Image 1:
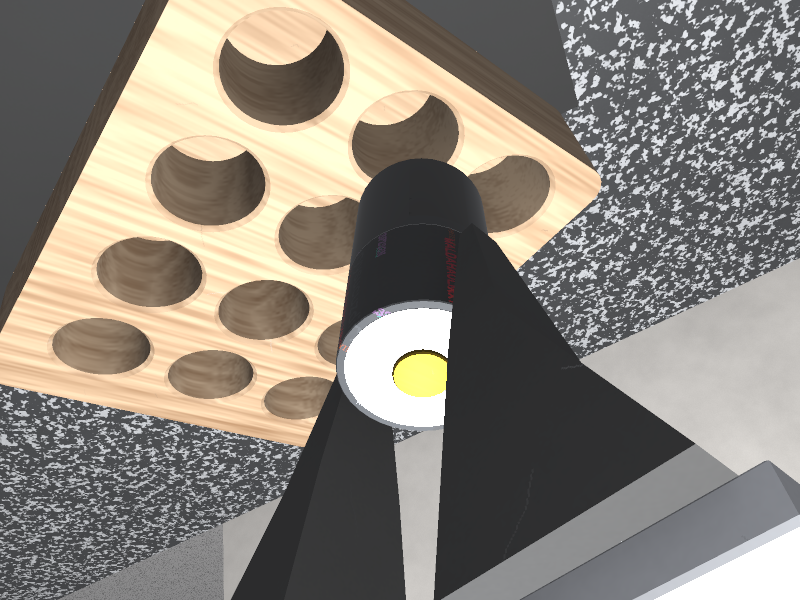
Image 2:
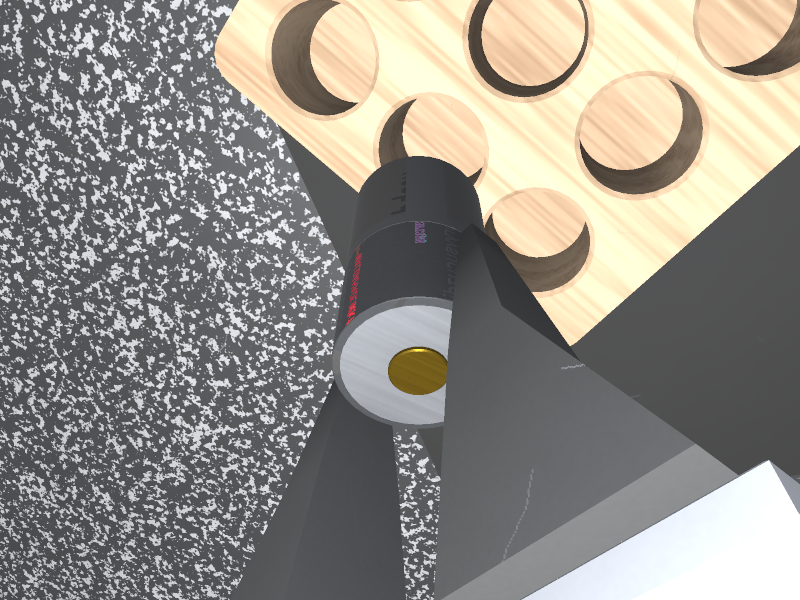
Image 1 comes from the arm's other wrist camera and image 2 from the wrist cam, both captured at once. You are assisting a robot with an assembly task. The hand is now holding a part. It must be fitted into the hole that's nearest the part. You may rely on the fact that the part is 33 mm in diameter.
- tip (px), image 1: (420,216)
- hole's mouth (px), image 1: (406,144)
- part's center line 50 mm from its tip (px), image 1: (422,335)
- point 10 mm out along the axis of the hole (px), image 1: (413,163)
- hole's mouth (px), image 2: (429,153)
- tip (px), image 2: (417,214)
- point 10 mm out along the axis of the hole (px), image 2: (423,159)
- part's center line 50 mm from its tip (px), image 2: (418,332)
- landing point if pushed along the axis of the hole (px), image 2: (444,178)
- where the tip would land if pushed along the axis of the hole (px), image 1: (391,124)
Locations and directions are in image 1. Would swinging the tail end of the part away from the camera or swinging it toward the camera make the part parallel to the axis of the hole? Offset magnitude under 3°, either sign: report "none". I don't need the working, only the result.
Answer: away
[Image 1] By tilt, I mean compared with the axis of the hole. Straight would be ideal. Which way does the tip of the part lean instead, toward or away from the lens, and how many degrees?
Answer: Away from the lens, 15°
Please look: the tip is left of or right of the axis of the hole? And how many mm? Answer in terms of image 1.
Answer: left, 2.7 mm
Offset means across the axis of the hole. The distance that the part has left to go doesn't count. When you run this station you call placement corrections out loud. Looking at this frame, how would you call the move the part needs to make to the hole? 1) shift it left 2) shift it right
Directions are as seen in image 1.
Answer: 2
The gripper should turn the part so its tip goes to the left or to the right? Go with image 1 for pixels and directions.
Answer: So the tip goes to the left.
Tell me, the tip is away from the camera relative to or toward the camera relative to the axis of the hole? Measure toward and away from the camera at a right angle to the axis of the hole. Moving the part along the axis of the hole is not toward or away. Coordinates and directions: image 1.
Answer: toward
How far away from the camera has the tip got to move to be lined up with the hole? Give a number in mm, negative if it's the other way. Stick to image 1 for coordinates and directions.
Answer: 8.6
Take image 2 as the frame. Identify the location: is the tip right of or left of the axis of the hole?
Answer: right
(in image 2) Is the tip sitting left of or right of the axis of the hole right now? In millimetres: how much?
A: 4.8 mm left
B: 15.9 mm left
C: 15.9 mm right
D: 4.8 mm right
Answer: D
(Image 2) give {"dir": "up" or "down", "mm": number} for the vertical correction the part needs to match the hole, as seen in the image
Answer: {"dir": "up", "mm": 7.7}
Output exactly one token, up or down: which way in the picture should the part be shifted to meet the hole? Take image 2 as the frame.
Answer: up
